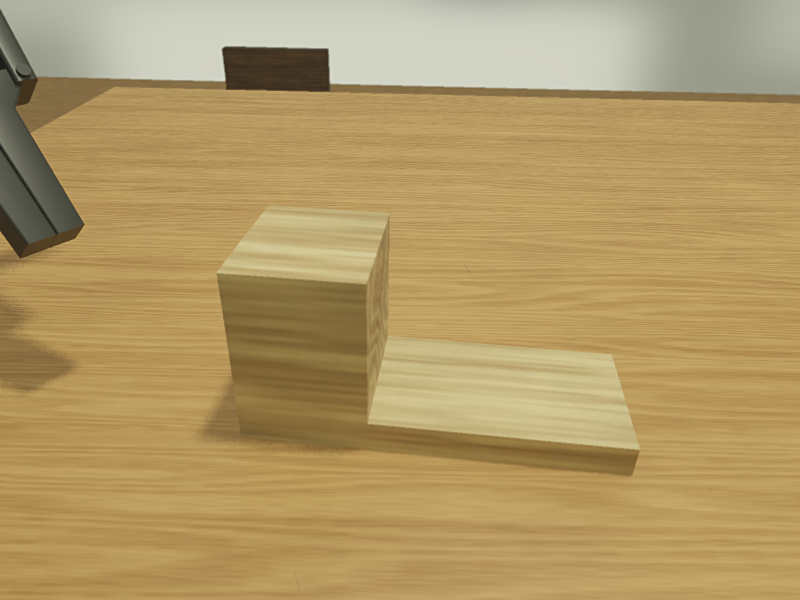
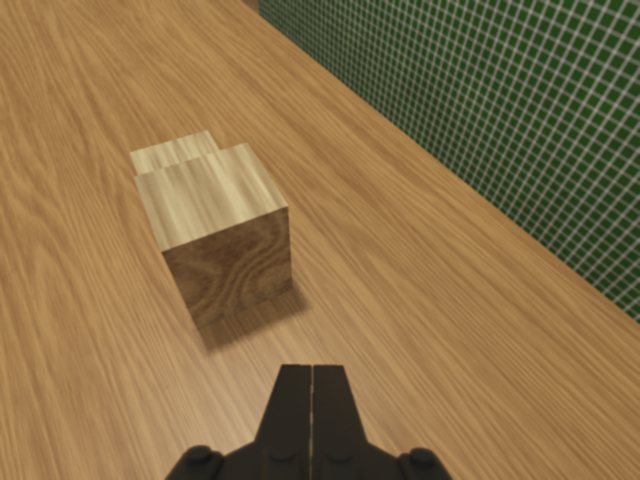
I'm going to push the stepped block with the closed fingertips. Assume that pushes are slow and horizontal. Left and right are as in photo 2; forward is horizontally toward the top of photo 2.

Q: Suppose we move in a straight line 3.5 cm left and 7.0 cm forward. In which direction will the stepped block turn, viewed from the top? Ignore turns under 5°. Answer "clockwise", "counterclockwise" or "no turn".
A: no turn
